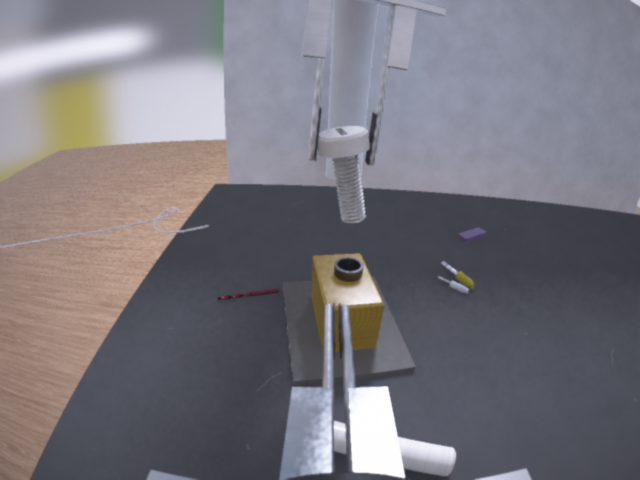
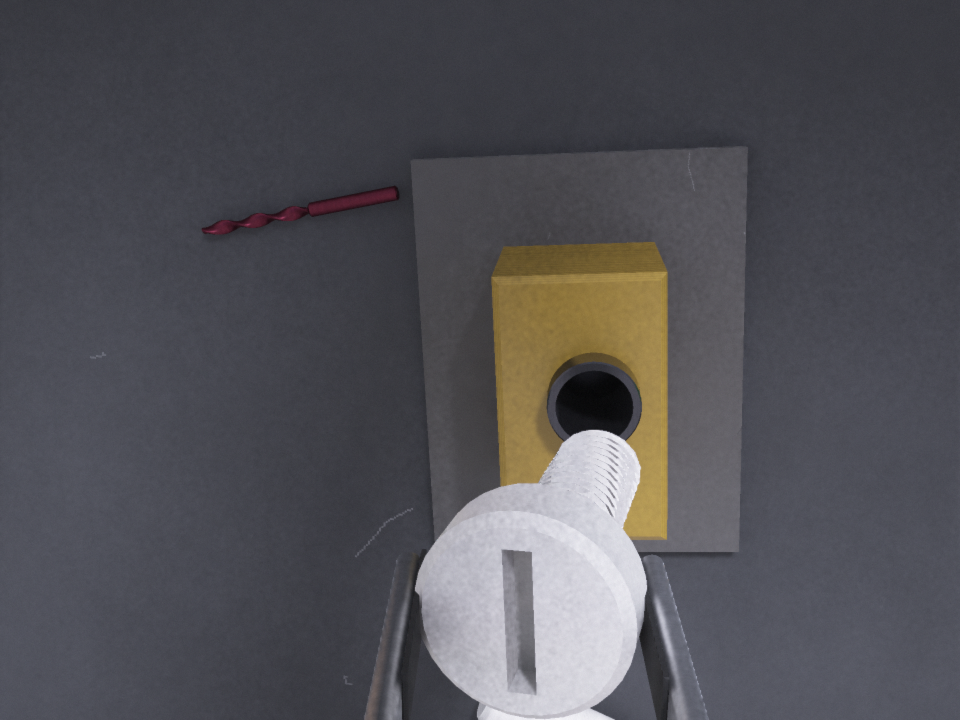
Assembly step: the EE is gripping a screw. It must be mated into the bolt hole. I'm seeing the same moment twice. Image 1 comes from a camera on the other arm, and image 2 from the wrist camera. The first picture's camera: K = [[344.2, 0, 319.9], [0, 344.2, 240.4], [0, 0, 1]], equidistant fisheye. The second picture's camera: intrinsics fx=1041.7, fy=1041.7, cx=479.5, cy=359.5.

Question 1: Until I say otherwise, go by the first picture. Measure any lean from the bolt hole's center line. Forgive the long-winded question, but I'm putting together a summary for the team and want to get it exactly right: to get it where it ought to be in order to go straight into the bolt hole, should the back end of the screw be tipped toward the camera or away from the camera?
Away
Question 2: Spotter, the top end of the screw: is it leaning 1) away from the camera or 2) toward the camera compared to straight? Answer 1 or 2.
2
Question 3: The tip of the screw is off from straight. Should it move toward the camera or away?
toward
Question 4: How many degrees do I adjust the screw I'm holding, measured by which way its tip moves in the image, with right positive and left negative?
-11°
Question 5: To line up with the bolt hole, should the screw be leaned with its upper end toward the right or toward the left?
Its upper end should be leaned toward the right.
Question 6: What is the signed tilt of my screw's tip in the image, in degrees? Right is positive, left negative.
11°
